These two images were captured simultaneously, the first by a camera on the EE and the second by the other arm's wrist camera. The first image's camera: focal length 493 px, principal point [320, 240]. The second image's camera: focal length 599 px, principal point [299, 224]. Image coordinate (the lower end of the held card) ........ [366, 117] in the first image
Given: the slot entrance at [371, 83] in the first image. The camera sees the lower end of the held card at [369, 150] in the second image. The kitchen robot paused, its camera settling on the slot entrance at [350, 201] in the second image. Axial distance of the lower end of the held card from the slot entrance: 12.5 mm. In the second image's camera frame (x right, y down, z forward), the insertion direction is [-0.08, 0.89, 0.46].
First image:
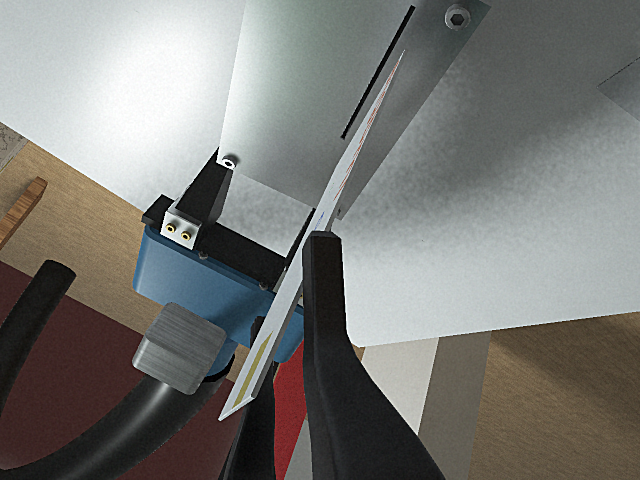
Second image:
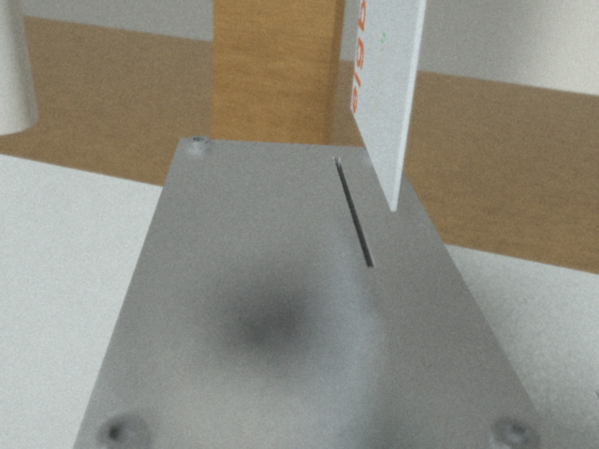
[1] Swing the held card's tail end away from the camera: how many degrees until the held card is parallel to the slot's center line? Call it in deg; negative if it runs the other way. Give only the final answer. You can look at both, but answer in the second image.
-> 2.6

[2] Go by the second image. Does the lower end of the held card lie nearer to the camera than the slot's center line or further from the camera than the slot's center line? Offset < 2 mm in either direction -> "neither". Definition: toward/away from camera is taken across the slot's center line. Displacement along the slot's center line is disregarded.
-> neither

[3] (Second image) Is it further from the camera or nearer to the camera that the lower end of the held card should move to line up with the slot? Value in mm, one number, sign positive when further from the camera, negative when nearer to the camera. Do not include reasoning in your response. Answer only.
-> 0.4

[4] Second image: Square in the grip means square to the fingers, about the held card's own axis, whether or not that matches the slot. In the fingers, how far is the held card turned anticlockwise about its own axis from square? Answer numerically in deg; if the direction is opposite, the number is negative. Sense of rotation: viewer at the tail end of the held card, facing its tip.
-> 0.0

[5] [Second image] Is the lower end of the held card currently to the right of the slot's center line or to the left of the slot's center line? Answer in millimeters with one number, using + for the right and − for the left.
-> 2.5

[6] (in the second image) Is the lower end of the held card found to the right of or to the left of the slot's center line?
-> right

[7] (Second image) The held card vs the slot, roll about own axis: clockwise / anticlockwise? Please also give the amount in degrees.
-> clockwise, 0.3 deg

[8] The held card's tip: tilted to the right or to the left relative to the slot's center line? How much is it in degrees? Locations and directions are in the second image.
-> right, 1.3 deg

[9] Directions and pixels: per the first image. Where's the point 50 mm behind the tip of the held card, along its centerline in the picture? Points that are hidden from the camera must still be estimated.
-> [299, 264]

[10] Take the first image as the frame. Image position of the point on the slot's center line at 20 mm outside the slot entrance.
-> [352, 130]

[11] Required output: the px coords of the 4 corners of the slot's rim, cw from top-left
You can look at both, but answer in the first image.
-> [409, 9], [413, 11], [344, 137], [341, 136]

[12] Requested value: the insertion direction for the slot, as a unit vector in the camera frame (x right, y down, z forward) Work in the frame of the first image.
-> [0.32, -0.81, 0.50]

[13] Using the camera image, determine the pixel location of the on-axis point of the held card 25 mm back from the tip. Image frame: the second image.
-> [382, 28]

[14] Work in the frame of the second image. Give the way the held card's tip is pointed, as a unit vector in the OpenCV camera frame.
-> [-0.05, 0.87, 0.49]

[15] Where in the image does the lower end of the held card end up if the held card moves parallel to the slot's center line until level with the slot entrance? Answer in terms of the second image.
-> [361, 204]

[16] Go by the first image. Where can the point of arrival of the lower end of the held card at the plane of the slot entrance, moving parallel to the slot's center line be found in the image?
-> [378, 89]
